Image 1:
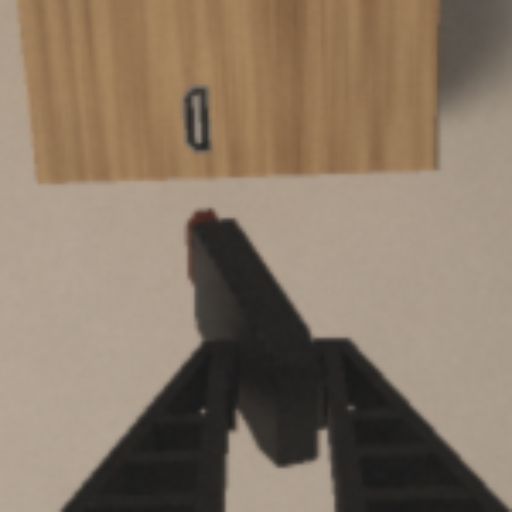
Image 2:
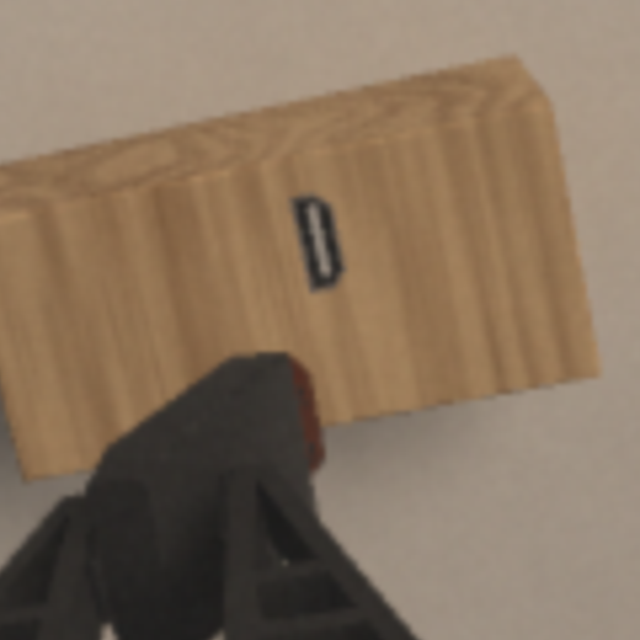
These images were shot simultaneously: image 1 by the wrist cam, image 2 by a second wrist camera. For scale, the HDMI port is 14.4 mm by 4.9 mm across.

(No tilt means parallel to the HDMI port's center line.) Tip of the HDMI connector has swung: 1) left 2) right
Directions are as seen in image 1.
1

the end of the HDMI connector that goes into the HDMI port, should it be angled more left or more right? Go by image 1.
right

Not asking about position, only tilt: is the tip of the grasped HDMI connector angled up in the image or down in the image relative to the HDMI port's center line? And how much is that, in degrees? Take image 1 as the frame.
8 degrees up

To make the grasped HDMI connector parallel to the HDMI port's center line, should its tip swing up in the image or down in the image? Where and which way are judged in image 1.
down

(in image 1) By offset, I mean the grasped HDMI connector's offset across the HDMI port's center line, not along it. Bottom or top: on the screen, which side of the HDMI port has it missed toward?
bottom

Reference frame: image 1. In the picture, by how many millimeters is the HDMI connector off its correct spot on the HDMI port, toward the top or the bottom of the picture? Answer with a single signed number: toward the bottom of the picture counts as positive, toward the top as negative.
+3.6 mm
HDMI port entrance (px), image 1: (197, 119)
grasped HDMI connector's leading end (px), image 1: (199, 247)
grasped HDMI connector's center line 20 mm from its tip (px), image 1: (234, 307)
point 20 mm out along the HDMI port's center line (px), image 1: (192, 141)
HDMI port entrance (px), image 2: (319, 242)
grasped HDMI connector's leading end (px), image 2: (300, 415)
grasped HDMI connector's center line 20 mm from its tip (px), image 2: (240, 470)
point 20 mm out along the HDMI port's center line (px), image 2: (324, 282)

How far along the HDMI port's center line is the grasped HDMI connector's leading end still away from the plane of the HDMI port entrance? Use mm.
Hard to tell at this size: probably 71 to 98 mm. A closer look would settle it.
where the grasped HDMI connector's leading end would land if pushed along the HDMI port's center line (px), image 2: (286, 225)
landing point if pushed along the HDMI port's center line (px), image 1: (216, 135)
